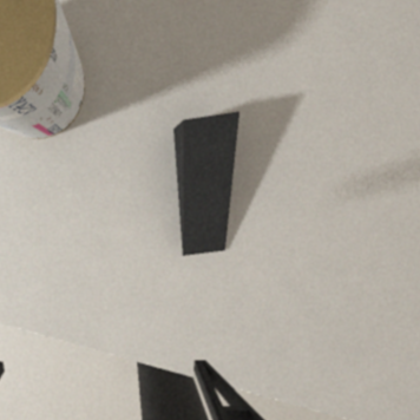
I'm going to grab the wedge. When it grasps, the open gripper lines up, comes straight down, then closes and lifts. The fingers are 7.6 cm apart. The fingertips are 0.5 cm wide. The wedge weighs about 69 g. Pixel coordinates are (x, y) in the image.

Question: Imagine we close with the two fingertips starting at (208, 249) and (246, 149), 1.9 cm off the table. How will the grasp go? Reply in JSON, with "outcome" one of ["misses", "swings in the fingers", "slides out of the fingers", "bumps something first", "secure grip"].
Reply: {"outcome": "slides out of the fingers"}
